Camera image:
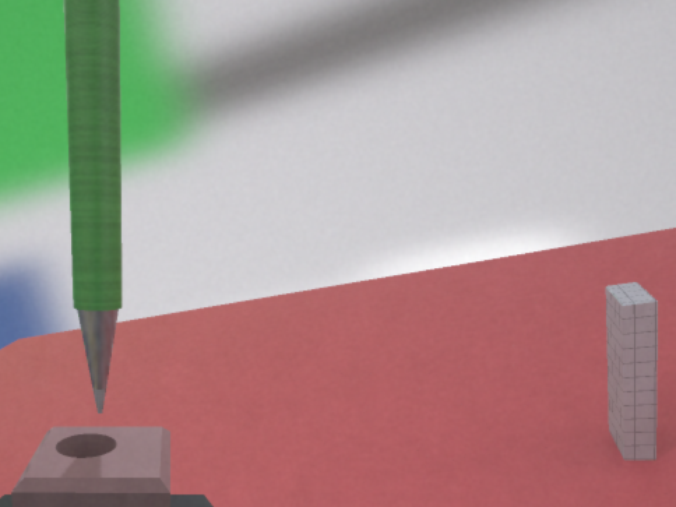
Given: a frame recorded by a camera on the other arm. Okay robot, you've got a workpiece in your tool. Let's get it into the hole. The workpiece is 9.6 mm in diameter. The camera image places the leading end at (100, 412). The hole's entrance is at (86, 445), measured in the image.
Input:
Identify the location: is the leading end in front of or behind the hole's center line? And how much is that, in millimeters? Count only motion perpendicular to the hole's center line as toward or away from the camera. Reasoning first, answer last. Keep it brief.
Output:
Leading end at (100, 412), hole at (86, 445)
Gap along the axis ≈ 3.2 mm
Pushed straight in, it lands at (100, 427)
Its miss has a component of 16.6 px away from the viewer
Scale that way ≈ 1.9 px/mm
Offset = 16.6 / 1.9 = 8.7 mm
Answer: 8.7 mm behind

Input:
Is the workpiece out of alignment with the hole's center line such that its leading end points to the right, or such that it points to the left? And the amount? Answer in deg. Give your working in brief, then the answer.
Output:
Leading end at (100, 412)
50 mm back along its center line: (94, 153)
If it were straight, that would be at (90, 152)
The difference has a component of 4.5 px to the right
At about 5.55 px/mm, that's 4.5 / 5.55 = 0.8 mm
Its tail end leans asin(0.8 / 50) = 1° that way, so its leading end points to the left
Answer: 1° left

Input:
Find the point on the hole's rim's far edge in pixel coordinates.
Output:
(86, 433)

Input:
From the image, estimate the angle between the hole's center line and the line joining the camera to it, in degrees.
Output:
67

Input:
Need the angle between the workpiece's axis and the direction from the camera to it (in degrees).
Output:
71
